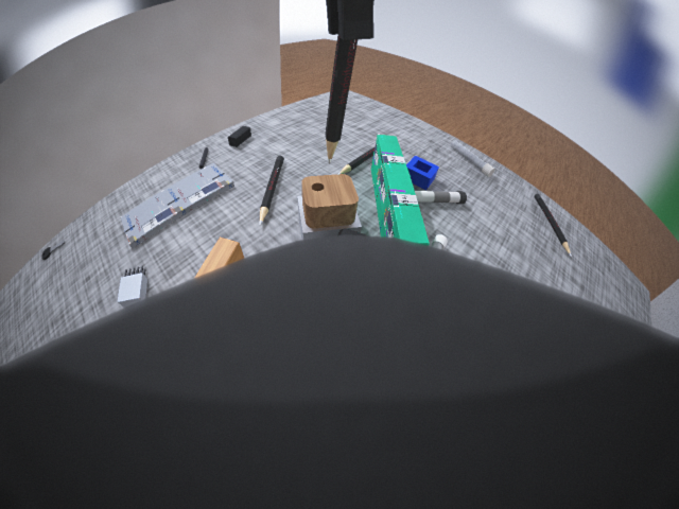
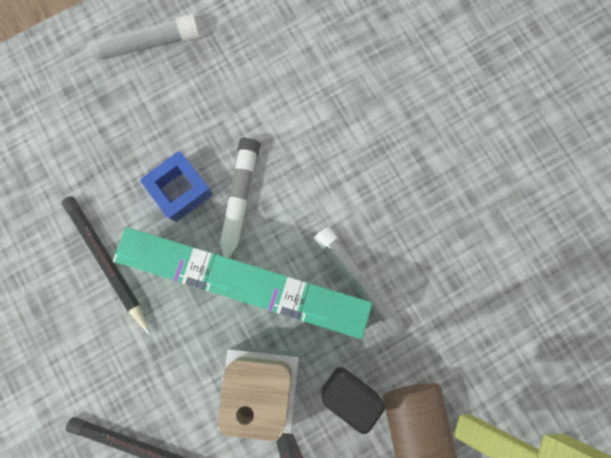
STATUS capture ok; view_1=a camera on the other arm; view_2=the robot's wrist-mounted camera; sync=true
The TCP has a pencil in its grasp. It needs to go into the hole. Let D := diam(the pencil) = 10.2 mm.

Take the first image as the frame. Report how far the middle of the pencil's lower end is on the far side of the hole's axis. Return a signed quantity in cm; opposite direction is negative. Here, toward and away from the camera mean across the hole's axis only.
-2.34
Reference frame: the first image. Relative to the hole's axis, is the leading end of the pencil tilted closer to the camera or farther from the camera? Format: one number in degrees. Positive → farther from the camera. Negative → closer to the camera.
8
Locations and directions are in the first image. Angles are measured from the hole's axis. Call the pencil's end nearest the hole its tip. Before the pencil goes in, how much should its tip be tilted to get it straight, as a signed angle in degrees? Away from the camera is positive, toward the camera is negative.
-8°
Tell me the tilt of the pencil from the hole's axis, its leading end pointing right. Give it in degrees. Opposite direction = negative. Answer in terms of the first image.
-3
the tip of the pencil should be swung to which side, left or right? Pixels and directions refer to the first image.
right
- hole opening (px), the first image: [317, 186]
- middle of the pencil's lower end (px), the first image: [329, 163]
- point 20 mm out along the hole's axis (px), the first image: [318, 167]
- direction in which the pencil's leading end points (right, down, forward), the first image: [-0.12, 0.47, 0.87]
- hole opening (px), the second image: [244, 415]
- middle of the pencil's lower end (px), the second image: [282, 431]
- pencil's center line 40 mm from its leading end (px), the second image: [290, 454]
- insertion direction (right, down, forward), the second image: [0.01, 0.14, 0.99]
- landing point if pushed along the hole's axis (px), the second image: [286, 414]
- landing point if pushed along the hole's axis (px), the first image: [326, 206]
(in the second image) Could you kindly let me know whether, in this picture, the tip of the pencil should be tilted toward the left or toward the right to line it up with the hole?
The tip should be tilted toward the right.
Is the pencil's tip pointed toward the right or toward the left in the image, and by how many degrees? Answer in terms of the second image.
Toward the left, 8°
